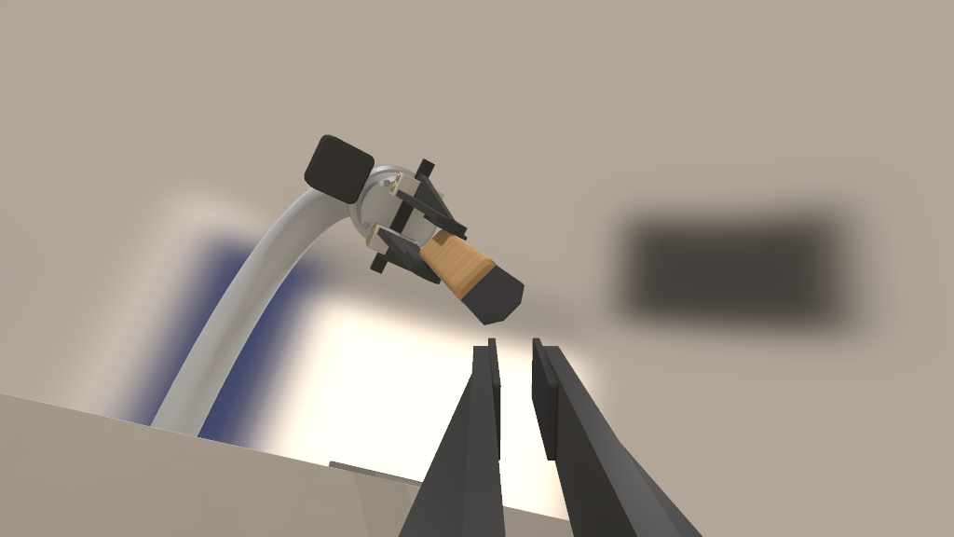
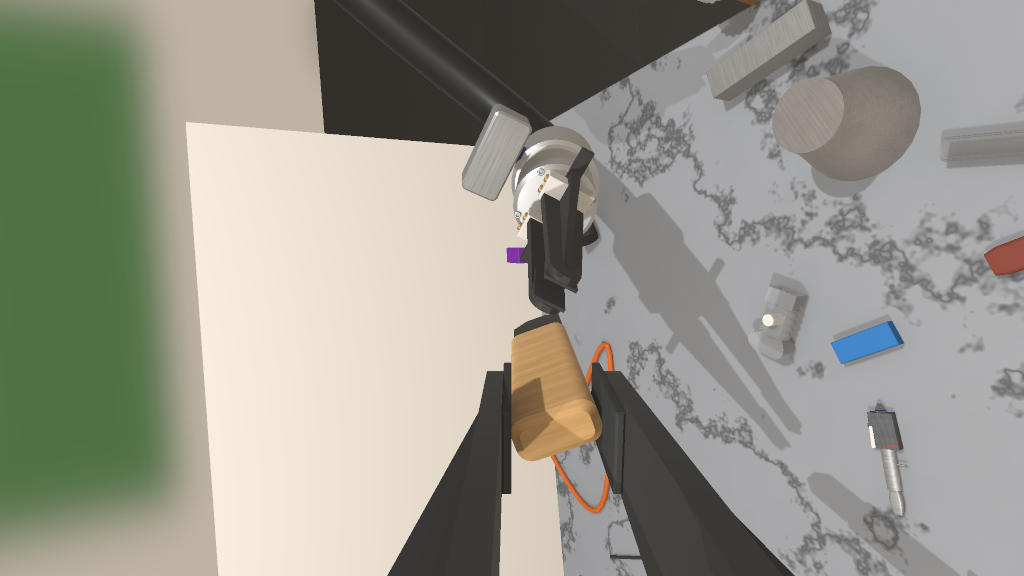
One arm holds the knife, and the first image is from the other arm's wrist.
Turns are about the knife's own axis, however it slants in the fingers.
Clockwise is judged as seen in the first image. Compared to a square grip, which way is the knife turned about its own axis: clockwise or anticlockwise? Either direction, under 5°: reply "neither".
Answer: Clockwise
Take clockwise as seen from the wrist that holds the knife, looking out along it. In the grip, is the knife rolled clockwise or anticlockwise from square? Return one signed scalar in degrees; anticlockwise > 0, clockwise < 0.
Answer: 20
